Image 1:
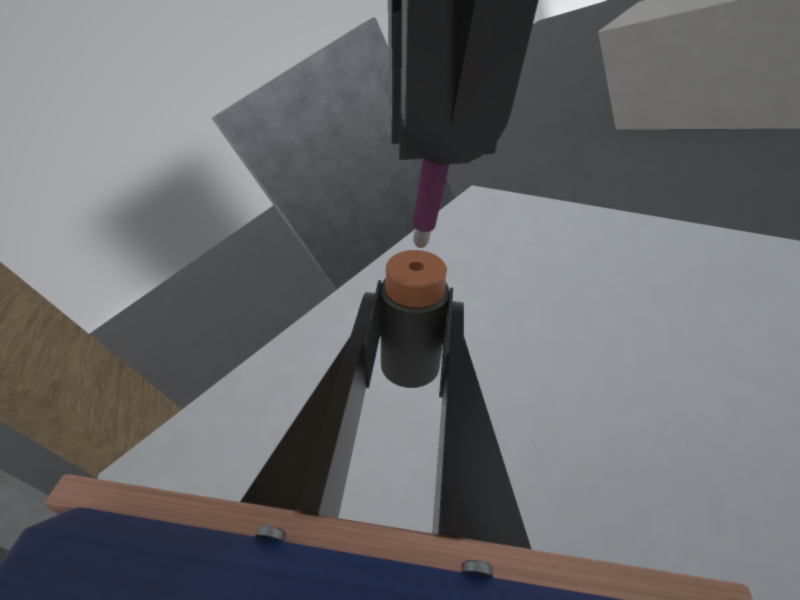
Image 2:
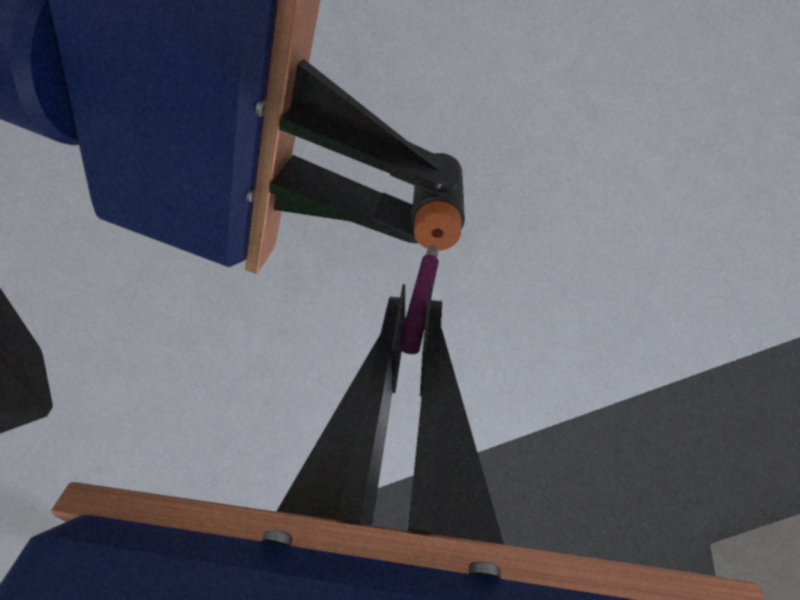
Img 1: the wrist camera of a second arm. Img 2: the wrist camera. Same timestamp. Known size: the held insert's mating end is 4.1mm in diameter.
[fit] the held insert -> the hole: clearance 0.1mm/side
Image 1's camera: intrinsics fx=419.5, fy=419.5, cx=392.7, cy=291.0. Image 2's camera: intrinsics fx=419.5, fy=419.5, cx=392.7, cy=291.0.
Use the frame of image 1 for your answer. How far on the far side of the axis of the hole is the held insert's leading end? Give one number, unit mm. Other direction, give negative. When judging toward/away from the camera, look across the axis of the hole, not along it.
-1.1

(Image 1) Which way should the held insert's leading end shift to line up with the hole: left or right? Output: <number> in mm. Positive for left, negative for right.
+0.6

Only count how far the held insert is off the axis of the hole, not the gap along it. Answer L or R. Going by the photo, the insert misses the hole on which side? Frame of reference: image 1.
R

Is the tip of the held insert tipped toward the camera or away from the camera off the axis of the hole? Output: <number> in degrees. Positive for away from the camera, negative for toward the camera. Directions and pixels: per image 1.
+7

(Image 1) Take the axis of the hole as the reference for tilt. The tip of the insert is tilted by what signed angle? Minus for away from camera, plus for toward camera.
-7°

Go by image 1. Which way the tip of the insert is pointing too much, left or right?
It points too much to the left.
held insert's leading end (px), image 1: [420, 244]
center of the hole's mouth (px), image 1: [416, 266]
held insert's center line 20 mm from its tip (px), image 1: [433, 175]
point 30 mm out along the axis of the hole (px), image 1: [423, 158]
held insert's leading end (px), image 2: [433, 247]
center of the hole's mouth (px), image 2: [437, 233]
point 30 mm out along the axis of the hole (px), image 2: [435, 294]
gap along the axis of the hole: 7.8 mm
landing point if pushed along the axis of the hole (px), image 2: [433, 233]
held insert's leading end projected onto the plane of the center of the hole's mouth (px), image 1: [418, 268]

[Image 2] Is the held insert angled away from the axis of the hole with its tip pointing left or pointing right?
right
